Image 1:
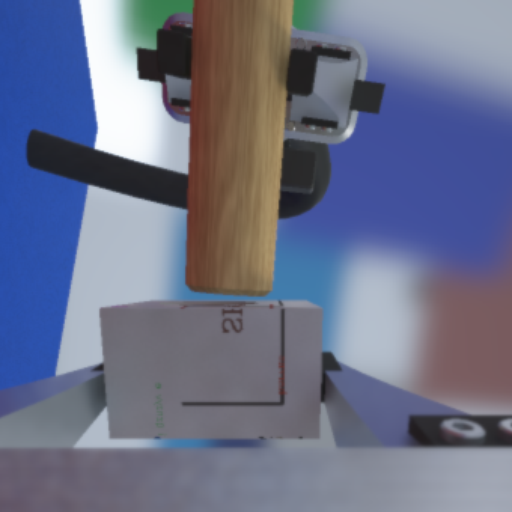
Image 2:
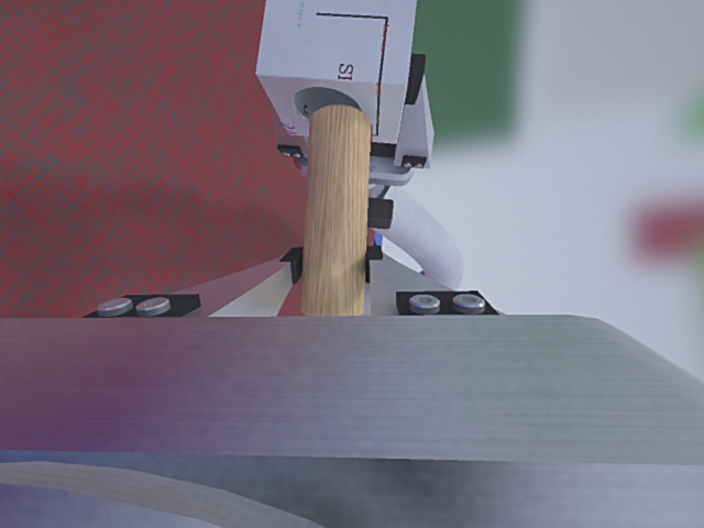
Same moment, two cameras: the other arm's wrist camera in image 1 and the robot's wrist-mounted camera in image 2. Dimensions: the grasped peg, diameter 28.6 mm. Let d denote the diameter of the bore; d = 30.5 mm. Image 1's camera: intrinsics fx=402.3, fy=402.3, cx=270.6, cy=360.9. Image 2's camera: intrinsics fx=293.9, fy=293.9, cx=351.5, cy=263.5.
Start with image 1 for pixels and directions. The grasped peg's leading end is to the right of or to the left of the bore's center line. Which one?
right
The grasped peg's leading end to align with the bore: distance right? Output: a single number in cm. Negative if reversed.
-0.65
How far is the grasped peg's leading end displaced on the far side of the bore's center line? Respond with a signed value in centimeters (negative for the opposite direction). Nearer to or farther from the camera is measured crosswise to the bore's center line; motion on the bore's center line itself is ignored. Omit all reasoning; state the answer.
-0.21
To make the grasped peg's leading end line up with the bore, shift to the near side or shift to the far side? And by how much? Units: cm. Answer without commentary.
far side, 0.21 cm
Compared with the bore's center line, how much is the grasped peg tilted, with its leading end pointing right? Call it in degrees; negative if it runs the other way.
-4.1
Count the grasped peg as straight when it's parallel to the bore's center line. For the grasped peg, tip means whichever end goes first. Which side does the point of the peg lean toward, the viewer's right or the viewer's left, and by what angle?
The viewer's left, 4.1°
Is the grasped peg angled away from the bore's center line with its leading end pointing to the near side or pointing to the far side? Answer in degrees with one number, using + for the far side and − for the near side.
+1.6
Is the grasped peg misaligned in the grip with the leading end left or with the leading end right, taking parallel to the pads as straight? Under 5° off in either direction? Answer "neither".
neither
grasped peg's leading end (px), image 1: x=228, y=293
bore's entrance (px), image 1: x=209, y=303
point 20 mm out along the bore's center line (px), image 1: x=207, y=241
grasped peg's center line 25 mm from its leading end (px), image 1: x=232, y=214
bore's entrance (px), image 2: x=326, y=110
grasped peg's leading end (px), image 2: x=340, y=119
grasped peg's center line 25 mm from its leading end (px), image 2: x=338, y=172
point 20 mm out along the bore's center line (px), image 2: x=321, y=151
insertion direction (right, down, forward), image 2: [0.12, -0.99, 0.06]
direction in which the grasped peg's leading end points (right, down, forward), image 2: [0.04, -1.00, 0.05]
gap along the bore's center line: 0.33 cm
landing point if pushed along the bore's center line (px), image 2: x=341, y=113
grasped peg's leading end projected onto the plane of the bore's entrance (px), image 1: x=229, y=303
